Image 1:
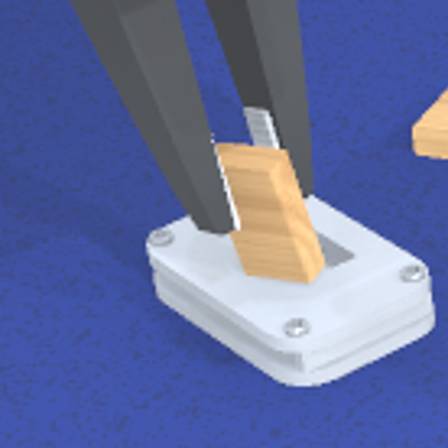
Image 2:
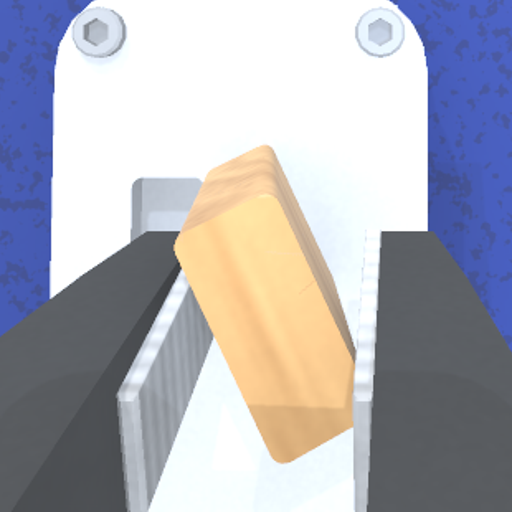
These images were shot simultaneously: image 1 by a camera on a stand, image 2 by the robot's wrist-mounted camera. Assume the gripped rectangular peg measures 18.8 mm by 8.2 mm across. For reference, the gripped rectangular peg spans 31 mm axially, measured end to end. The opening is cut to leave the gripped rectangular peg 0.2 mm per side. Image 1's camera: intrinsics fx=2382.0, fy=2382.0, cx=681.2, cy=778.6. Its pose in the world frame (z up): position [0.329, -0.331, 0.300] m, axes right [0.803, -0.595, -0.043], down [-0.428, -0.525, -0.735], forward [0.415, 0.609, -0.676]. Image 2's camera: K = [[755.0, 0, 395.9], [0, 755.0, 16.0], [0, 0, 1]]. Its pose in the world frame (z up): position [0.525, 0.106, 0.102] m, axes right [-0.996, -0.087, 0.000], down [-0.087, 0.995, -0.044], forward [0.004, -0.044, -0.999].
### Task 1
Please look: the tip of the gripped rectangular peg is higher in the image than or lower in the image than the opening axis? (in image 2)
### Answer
Higher
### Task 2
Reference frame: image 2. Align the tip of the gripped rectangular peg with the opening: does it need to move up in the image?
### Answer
No
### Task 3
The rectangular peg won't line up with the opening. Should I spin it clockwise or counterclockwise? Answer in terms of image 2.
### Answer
Spin it 25° clockwise.
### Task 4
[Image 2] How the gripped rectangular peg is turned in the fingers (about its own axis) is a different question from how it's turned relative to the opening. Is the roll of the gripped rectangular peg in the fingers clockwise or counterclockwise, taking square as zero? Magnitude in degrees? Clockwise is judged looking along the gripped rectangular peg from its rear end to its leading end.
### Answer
Counterclockwise, 25 degrees
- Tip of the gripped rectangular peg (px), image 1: [285, 268]
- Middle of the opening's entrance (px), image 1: [319, 248]
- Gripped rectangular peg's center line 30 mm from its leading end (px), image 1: [246, 161]
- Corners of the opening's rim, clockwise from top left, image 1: [282, 240], [311, 227], [357, 256], [328, 269]
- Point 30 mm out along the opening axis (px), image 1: [300, 132]
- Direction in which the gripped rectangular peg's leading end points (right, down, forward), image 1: [0.17, 0.64, 0.75]
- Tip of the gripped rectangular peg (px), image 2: [270, 230]
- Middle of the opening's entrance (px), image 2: [167, 259]
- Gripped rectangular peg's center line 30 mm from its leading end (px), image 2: [274, 322]
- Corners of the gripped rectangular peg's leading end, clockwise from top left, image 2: [202, 173], [269, 141], [337, 287], [272, 321]
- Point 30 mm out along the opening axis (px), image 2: [48, 368]
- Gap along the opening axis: 0.14 cm
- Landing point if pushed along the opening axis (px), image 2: [272, 227]
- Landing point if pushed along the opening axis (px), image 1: [286, 273]
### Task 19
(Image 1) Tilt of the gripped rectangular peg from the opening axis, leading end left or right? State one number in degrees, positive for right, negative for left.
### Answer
8
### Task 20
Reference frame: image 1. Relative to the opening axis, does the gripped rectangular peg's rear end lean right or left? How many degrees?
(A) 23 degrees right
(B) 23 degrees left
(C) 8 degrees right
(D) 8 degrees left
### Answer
D
